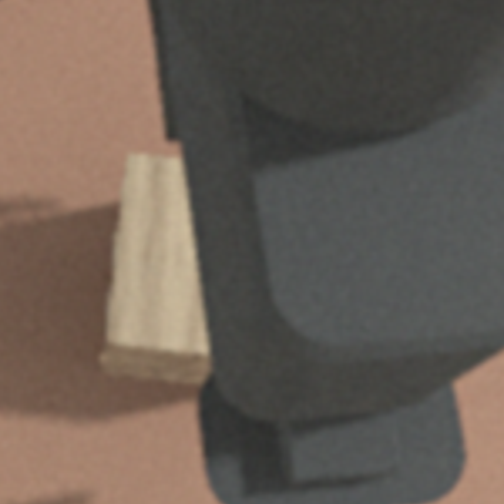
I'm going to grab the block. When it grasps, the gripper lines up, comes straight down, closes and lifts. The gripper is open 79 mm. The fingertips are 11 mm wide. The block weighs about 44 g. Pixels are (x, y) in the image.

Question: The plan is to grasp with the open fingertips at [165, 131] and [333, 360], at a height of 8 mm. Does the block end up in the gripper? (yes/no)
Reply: no
